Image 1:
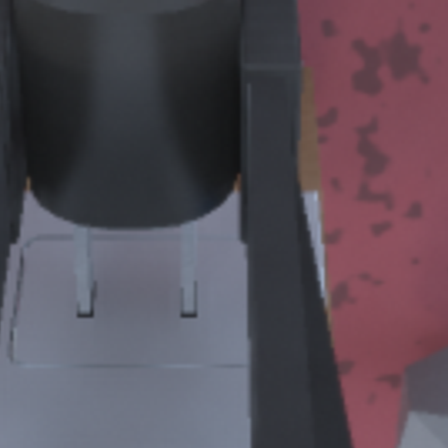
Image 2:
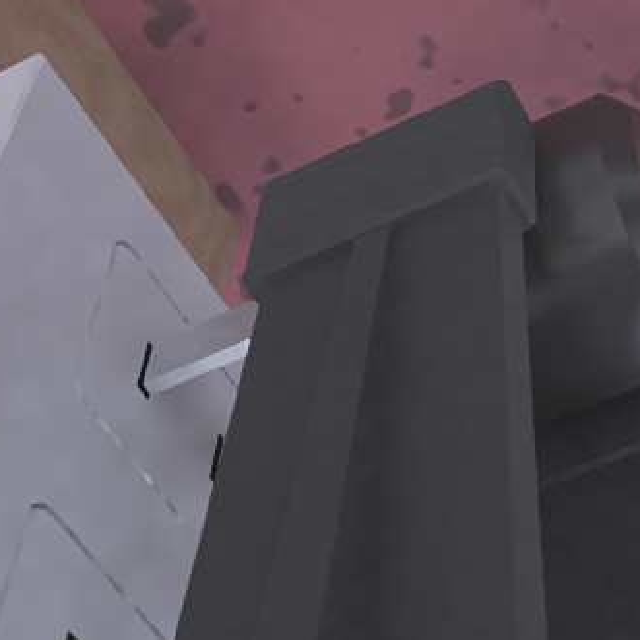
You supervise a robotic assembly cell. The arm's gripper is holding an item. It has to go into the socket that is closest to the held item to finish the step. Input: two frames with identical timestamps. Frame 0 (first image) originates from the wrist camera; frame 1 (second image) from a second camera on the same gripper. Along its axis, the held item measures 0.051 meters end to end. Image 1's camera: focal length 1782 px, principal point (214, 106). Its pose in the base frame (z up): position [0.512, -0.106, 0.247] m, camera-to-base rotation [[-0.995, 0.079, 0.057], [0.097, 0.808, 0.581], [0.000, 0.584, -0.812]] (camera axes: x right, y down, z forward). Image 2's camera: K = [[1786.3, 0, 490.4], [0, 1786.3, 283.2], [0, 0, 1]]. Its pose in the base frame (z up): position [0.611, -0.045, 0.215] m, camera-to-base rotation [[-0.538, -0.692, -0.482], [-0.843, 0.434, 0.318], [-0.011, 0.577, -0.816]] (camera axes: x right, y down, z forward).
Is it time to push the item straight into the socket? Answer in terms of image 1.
Yes. It's lined up and straight, so guide it straight in.
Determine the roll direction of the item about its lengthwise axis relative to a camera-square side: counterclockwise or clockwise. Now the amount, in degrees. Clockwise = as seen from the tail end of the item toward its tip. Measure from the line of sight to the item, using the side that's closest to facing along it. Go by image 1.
clockwise, 3°
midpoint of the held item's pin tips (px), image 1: (137, 297)
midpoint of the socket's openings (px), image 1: (137, 298)
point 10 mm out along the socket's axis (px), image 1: (135, 236)
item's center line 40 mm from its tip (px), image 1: (128, 25)
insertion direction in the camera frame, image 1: [0.00, 0.81, 0.58]
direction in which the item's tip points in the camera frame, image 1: [0.00, 0.81, 0.58]
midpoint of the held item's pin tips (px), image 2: (186, 416)
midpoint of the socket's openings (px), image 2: (184, 416)
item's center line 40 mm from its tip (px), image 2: (561, 263)
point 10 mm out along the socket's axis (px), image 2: (274, 380)
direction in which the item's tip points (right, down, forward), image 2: [-0.89, 0.36, 0.27]
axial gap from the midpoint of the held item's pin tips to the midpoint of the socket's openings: 0.1 mm
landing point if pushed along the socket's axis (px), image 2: (184, 416)
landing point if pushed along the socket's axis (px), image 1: (137, 298)
